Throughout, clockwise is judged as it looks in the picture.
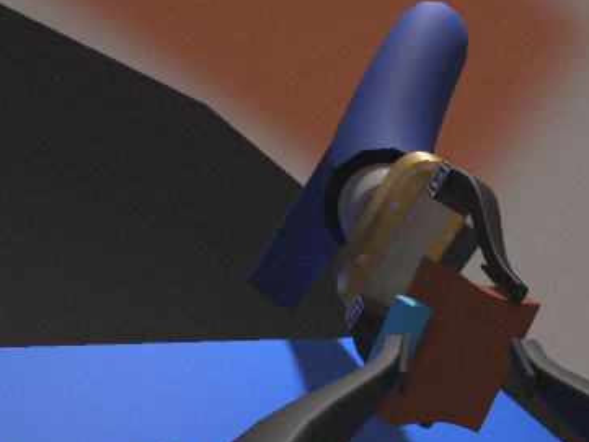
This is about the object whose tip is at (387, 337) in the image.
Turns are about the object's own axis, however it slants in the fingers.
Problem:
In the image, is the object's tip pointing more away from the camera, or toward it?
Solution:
toward

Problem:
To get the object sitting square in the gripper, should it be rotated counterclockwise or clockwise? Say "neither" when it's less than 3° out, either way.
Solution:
clockwise
